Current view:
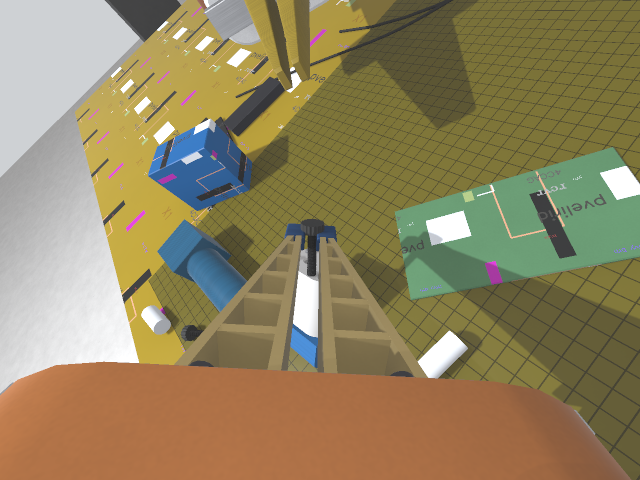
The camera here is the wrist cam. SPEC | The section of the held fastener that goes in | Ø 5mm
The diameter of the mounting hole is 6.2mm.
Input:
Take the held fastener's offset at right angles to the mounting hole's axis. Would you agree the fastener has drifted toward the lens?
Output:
Yes
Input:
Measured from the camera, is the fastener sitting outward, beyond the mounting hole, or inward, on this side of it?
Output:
Inward
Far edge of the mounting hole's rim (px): (310, 258)
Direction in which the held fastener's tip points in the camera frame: [-0.03, 0.92, 0.39]
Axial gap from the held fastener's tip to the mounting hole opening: 0.3 mm
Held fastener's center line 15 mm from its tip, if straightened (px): (313, 249)
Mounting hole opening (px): (309, 261)
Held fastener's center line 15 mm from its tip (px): (312, 249)
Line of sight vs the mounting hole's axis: 62°
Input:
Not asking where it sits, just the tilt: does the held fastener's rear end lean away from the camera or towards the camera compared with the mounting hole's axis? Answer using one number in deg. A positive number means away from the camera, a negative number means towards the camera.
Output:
1
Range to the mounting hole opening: 18.9 cm
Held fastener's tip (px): (311, 274)
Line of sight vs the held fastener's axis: 61°
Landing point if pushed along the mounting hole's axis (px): (311, 275)
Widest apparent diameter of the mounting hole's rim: 11 px
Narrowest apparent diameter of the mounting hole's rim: 5 px
